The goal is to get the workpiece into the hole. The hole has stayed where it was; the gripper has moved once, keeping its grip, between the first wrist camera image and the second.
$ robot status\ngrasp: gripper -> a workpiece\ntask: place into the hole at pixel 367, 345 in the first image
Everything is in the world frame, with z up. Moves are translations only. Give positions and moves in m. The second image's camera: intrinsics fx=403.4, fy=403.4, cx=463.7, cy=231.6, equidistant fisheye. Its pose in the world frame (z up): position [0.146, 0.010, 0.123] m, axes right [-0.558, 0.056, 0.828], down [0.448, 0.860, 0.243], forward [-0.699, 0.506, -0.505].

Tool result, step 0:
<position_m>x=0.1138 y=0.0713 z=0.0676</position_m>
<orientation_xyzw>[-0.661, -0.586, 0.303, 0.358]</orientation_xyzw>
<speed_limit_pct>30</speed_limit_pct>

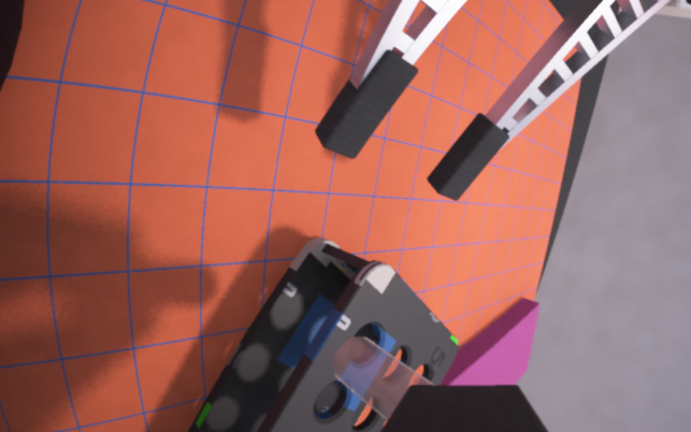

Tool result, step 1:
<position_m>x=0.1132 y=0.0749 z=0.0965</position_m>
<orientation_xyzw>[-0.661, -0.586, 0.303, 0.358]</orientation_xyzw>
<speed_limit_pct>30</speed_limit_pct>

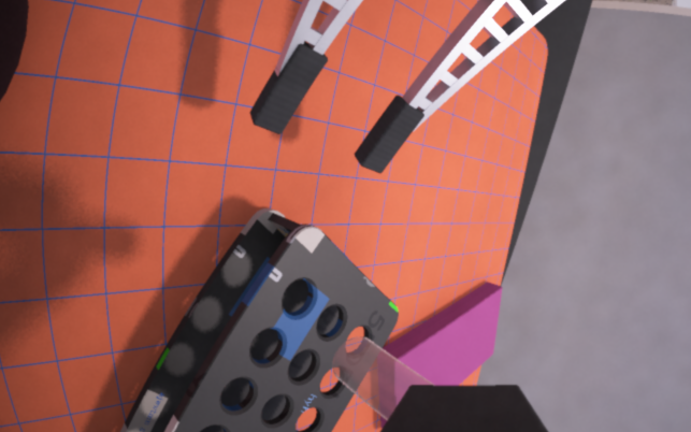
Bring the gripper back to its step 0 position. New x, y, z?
x=0.1138 y=0.0713 z=0.0676
